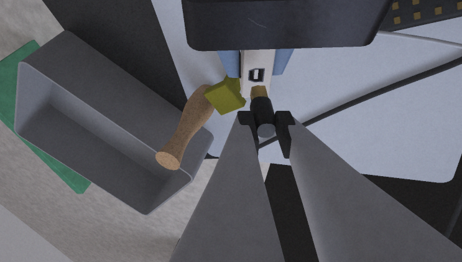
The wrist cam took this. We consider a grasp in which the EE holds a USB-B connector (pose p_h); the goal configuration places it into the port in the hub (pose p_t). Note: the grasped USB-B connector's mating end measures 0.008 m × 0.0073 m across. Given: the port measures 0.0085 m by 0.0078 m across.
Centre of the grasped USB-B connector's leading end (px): [257, 91]
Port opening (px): [256, 75]
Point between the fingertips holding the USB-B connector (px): [263, 119]
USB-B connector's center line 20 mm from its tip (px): [262, 114]
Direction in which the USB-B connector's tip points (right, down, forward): [-0.03, -0.65, 0.76]
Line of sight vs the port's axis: 35°
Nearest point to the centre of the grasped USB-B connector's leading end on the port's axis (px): [259, 89]
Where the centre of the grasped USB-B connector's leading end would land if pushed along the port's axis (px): [254, 76]

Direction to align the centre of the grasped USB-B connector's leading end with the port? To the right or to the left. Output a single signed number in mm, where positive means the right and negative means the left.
1.1

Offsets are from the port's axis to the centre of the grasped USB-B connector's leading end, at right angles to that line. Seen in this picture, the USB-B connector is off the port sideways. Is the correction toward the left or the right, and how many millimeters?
Toward the right, 1.1 mm

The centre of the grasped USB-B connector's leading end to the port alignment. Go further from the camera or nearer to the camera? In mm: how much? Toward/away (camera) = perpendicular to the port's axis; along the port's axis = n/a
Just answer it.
0.7 mm nearer

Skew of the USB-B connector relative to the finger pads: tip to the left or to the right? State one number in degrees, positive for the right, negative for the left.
-2
